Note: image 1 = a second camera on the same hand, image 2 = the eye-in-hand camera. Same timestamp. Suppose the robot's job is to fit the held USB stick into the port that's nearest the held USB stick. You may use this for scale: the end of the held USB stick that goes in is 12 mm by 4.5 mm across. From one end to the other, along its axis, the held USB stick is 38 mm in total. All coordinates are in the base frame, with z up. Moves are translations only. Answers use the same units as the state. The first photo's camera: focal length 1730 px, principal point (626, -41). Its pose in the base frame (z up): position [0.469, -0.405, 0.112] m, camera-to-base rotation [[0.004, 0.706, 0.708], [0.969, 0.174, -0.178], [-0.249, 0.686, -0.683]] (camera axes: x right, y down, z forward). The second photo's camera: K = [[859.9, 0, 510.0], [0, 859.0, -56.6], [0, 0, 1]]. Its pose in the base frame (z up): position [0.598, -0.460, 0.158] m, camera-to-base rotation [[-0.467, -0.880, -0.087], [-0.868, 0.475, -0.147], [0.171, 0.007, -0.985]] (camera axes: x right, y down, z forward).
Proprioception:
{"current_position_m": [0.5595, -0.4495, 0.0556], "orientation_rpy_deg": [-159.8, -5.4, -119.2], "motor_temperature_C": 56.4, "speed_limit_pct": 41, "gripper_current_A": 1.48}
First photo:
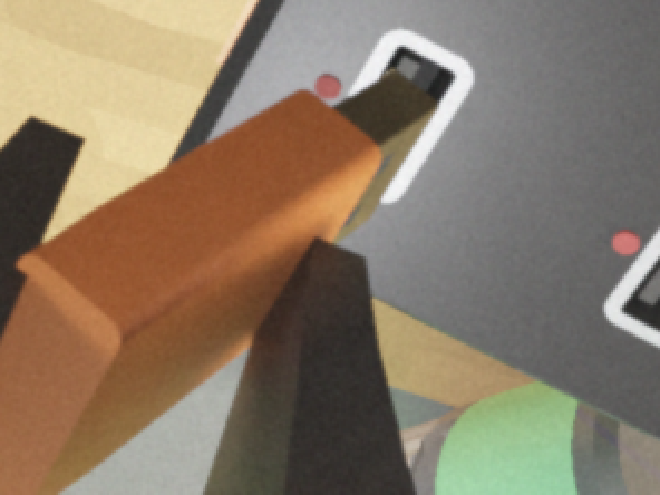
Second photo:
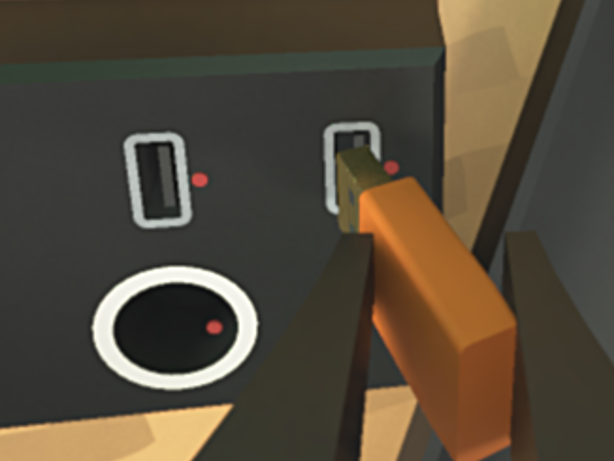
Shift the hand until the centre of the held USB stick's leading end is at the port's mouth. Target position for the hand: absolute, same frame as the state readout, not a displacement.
[0.5607, -0.4501, 0.0522]
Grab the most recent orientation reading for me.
[-159.8, -5.4, -119.2]
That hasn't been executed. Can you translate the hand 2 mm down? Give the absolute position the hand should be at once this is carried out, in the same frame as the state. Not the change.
[0.5595, -0.4495, 0.0536]
